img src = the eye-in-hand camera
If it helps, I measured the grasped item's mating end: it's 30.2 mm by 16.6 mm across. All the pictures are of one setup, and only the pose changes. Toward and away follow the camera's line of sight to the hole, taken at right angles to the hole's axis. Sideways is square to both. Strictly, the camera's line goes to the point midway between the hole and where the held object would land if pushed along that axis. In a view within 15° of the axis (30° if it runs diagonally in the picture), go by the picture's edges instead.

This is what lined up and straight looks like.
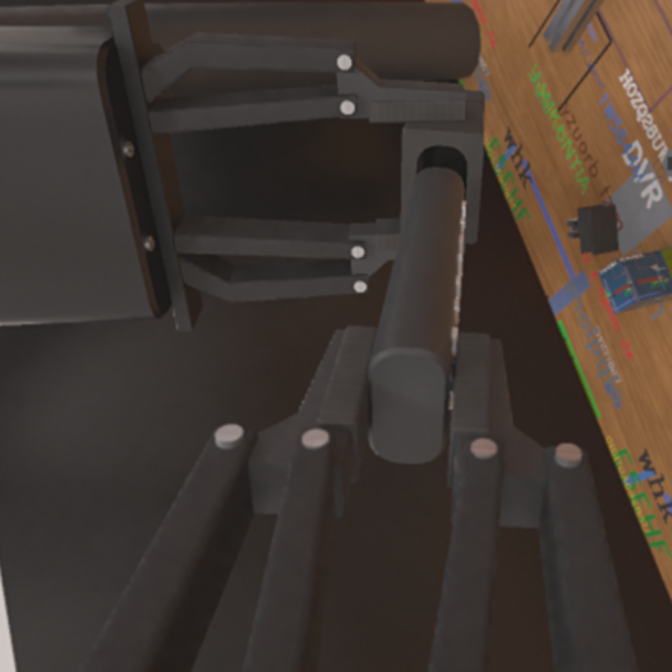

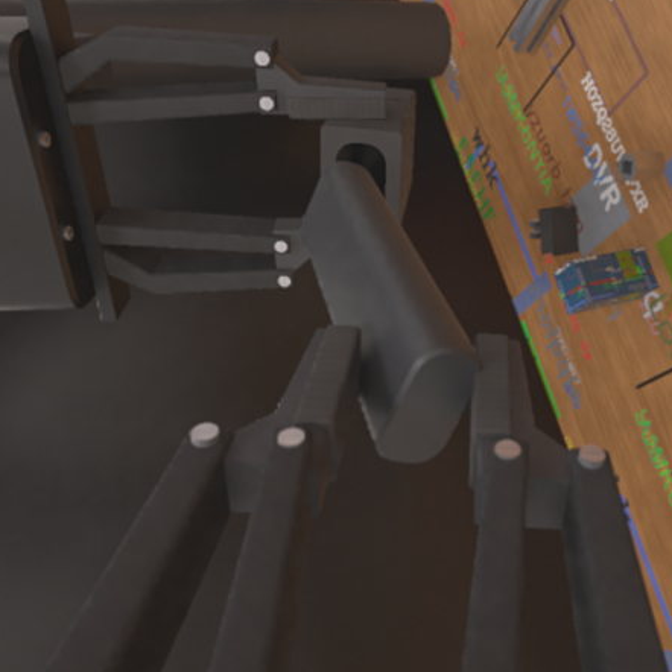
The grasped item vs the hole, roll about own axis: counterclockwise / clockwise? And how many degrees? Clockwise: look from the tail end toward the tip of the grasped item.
clockwise, 22 degrees
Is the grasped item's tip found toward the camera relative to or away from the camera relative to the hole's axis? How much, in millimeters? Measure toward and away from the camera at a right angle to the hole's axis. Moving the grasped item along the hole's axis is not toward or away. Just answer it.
toward, 3 mm
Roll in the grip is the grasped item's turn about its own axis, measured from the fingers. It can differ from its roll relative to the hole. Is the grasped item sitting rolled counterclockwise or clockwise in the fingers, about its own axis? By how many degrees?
clockwise, 24 degrees
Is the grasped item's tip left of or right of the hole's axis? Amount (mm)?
left, 5 mm
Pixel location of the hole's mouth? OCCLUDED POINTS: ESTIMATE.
[360, 185]
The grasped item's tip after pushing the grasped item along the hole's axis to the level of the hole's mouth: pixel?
[350, 173]

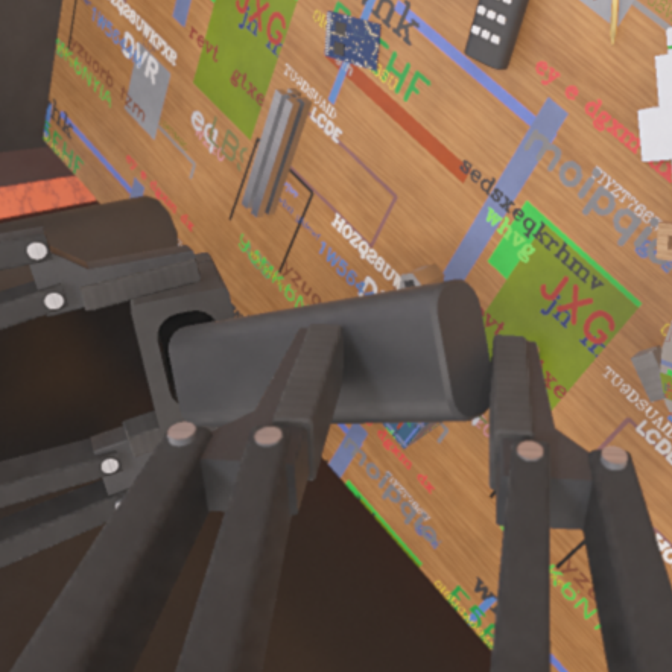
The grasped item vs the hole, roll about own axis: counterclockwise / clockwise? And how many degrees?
clockwise, 6 degrees
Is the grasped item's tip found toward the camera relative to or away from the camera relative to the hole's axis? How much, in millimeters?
away, 2 mm
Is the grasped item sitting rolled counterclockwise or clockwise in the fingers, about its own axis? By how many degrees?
counterclockwise, 21 degrees
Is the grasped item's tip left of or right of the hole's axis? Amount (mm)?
0 mm
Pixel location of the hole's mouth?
[194, 359]
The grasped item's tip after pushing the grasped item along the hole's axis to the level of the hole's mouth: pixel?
[196, 365]

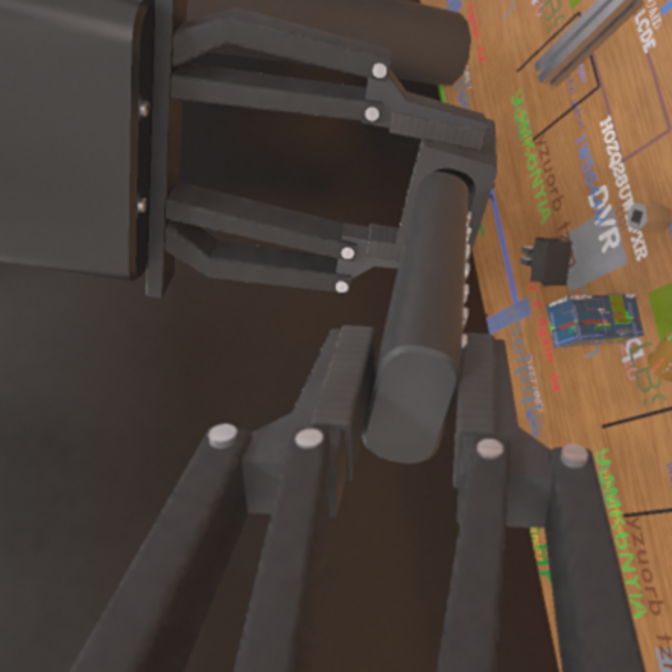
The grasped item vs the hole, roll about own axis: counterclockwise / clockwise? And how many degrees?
0 degrees
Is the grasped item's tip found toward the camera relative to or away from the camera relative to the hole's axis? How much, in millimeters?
toward, 7 mm
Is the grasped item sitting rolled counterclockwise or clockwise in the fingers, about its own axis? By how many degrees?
clockwise, 12 degrees
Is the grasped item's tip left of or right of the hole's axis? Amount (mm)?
left, 2 mm
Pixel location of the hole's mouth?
[444, 209]
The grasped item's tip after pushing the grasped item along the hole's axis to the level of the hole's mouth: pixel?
[440, 191]

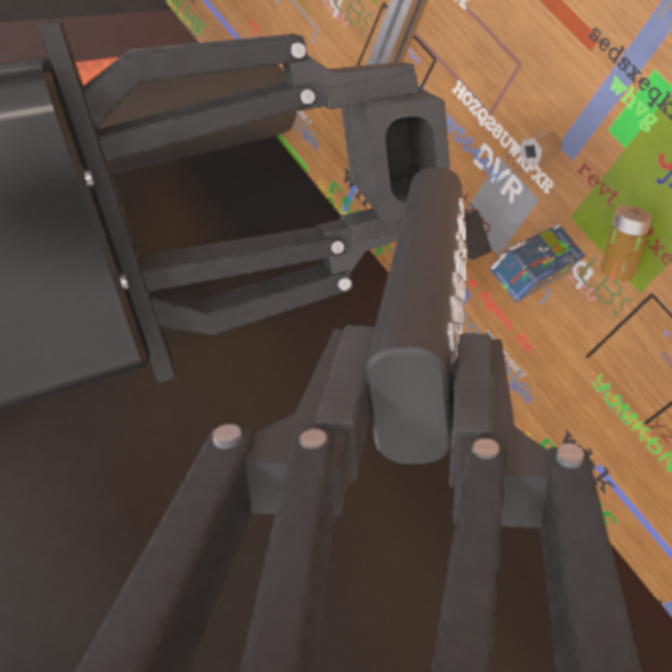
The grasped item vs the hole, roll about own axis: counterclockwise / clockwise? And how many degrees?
counterclockwise, 1 degree
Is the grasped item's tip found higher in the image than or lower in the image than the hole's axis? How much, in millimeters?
lower, 10 mm
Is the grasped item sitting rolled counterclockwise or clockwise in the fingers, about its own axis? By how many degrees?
counterclockwise, 7 degrees
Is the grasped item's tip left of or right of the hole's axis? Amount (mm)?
right, 1 mm
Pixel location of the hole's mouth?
[412, 160]
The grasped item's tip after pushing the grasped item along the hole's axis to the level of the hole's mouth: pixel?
[416, 188]

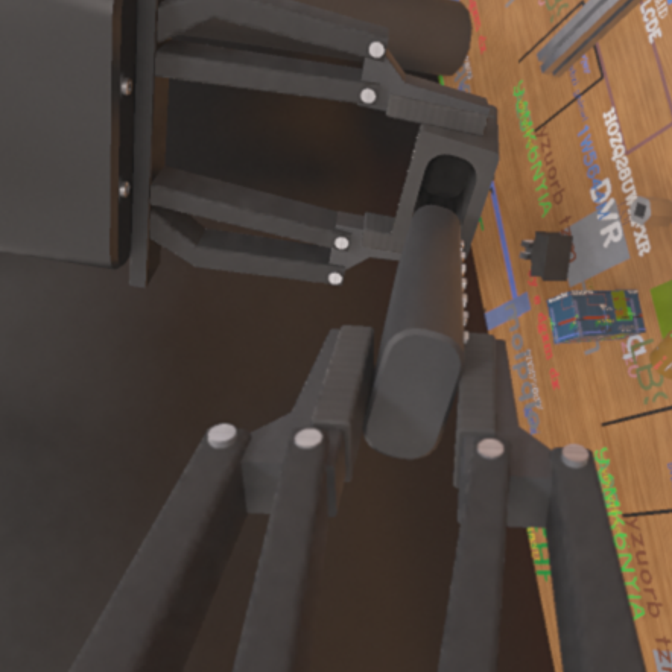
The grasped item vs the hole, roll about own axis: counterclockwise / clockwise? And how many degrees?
clockwise, 1 degree
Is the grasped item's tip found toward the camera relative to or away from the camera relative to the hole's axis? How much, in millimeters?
away, 14 mm
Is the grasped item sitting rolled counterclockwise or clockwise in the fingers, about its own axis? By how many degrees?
clockwise, 14 degrees
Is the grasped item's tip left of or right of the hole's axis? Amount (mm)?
left, 3 mm
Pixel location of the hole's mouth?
[443, 198]
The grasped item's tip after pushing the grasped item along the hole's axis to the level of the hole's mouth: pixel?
[431, 233]

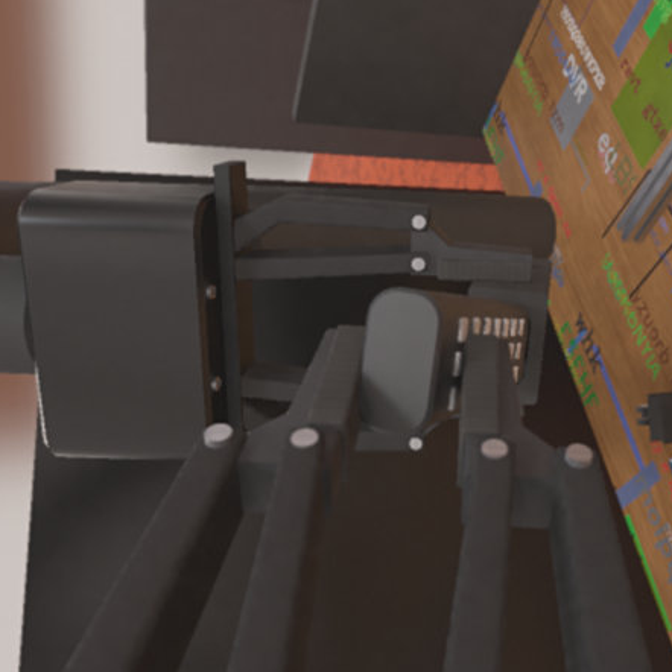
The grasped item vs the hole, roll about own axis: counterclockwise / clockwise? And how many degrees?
0 degrees
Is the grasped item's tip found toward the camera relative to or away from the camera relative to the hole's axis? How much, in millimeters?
toward, 4 mm
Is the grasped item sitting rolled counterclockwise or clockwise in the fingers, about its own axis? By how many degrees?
clockwise, 4 degrees
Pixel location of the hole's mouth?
[503, 346]
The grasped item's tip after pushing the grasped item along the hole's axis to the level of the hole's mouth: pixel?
[504, 337]

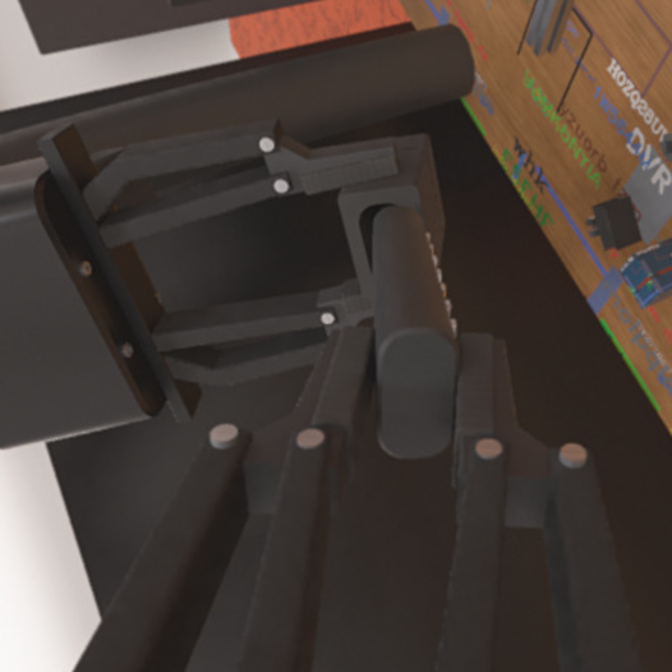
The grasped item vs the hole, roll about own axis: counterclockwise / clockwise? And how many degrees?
clockwise, 12 degrees
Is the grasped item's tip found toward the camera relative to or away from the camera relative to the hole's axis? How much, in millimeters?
toward, 5 mm
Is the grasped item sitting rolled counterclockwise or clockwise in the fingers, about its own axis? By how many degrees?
counterclockwise, 1 degree
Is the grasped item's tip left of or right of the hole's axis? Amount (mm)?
right, 3 mm
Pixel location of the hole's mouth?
[389, 244]
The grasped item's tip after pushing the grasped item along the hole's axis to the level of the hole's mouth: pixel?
[401, 233]
